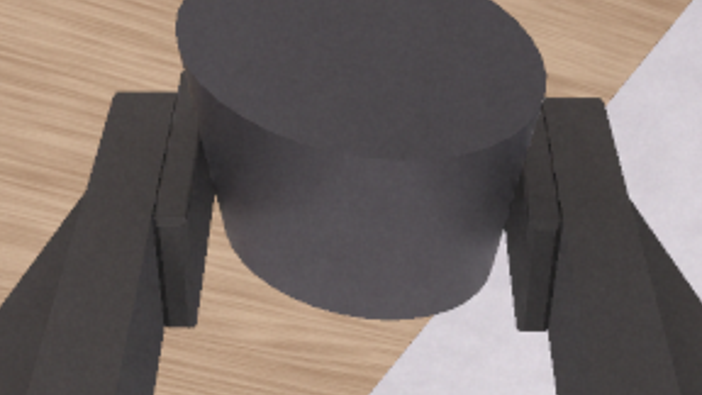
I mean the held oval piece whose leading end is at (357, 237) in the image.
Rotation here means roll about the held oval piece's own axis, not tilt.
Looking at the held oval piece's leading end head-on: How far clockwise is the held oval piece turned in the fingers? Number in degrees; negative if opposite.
-13
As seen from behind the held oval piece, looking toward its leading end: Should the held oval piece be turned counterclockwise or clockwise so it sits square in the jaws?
counterclockwise
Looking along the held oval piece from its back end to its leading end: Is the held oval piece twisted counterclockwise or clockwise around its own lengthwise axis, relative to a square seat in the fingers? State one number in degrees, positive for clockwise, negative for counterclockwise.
13
